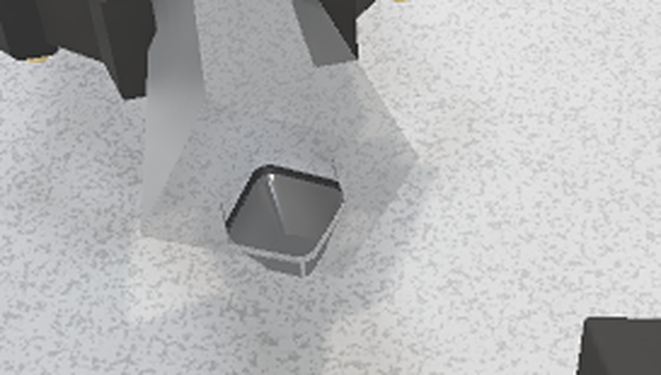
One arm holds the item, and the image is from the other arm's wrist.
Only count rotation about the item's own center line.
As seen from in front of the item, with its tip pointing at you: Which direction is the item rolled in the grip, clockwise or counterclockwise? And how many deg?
Clockwise, 30°

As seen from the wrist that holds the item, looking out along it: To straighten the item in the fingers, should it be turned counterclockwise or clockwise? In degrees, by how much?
Clockwise, 30°

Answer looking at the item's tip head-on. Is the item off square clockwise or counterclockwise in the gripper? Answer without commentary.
Clockwise

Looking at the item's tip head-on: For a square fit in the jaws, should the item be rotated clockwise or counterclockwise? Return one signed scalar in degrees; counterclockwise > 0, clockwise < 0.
30
